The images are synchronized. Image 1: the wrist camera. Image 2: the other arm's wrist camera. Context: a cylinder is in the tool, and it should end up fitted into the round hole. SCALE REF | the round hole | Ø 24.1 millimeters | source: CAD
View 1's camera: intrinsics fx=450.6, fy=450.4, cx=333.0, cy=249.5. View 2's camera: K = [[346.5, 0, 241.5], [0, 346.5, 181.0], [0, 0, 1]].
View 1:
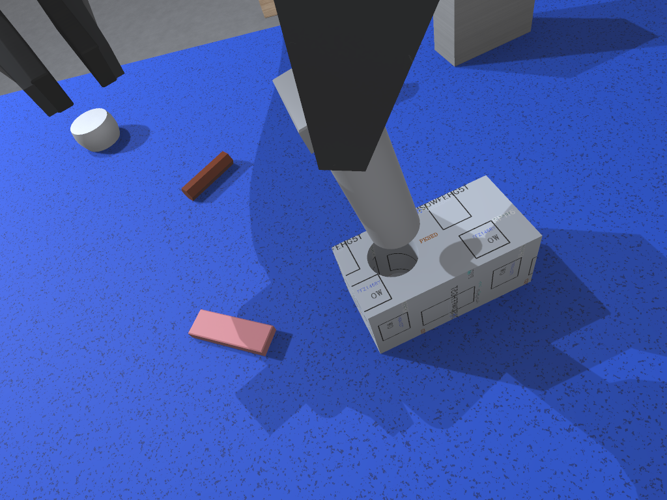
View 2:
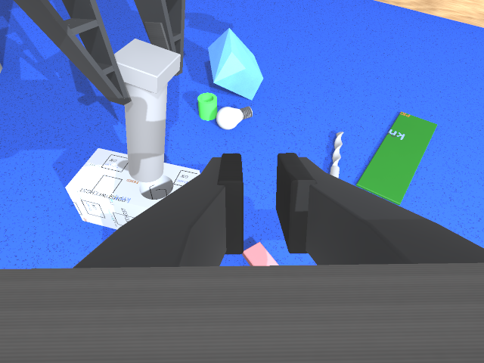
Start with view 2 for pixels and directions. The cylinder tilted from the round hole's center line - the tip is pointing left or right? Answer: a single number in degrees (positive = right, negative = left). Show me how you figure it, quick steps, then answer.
Tip at (146, 171)
50 mm back along its center line: (145, 113)
If it were straight, that would be at (130, 111)
The difference has a component of 14.4 px right
At about 1.78 px/mm, that's 14.4 / 1.78 = 8.1 mm
Its upper end leans asin(8.1 / 50) = 9° that way, so its tip points left
Answer: -9
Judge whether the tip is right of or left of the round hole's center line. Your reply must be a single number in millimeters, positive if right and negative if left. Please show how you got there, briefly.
Tip at (146, 171), round hole at (156, 186)
Gap along the axis ≈ 16.1 mm
Pushed straight in, it lands at (150, 187)
Its miss has a component of 6.2 px left
Scale that way ≈ 1.43 px/mm
Offset = 6.2 / 1.43 = 4.3 mm
Answer: -4.3
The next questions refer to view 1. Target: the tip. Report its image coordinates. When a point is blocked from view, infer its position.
(394, 228)
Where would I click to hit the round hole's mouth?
(392, 255)
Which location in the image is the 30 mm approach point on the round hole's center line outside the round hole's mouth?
(384, 214)
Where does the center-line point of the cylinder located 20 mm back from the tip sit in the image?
(383, 203)
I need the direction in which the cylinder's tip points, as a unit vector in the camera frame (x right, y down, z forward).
[0.35, 0.45, 0.82]
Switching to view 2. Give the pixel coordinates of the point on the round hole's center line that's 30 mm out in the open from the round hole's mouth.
(149, 156)
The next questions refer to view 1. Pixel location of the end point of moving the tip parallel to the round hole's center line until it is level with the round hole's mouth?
(398, 248)
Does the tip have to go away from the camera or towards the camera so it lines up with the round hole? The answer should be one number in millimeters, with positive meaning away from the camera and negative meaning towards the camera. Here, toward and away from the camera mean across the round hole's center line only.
-2.9
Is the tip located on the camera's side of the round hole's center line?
no
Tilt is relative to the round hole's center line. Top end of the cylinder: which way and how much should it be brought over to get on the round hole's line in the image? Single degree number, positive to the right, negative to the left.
8°
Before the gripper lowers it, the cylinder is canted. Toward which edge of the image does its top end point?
Left
